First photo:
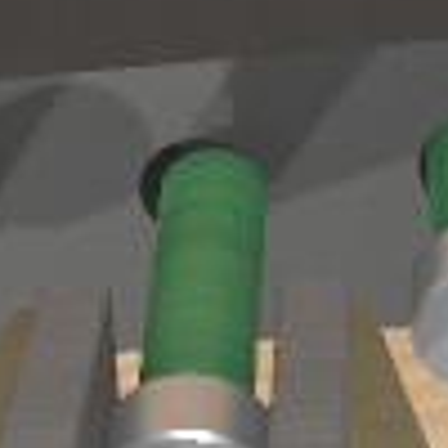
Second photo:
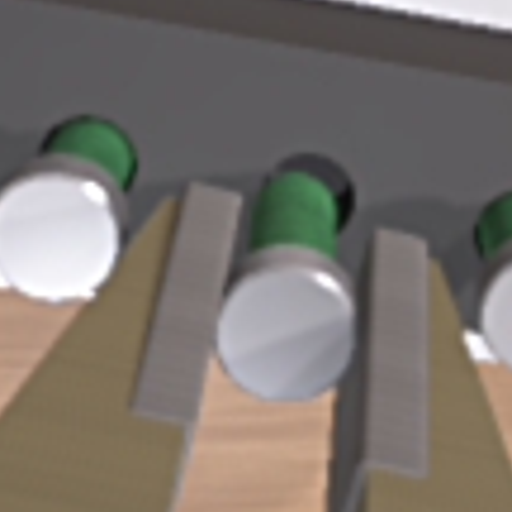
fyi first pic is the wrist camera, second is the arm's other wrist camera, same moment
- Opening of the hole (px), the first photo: [200, 190]
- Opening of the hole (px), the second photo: [308, 198]
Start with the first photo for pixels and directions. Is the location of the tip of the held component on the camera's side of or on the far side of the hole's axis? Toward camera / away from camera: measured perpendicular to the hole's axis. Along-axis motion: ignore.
Camera's side
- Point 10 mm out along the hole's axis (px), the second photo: [306, 227]
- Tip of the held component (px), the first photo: [214, 192]
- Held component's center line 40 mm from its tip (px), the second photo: [285, 332]
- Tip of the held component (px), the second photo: [293, 212]
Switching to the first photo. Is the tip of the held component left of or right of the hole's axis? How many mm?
Right, 1.3 mm
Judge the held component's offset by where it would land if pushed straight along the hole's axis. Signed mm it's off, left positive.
-1.3 mm
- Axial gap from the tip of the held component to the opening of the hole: 2.3 mm
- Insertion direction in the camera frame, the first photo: [-0.04, -0.57, 0.82]
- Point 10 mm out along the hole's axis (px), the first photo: [194, 251]
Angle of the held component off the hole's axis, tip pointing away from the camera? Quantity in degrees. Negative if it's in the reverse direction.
-2
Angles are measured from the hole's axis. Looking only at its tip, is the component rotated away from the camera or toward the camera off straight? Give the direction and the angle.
Toward the camera, 2°
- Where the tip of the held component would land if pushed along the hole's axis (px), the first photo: [215, 178]
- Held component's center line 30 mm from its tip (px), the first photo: [195, 406]
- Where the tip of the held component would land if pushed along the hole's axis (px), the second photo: [293, 205]
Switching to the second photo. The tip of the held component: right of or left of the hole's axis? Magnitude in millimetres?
Left, 1.7 mm
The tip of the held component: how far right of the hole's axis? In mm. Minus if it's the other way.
-1.7
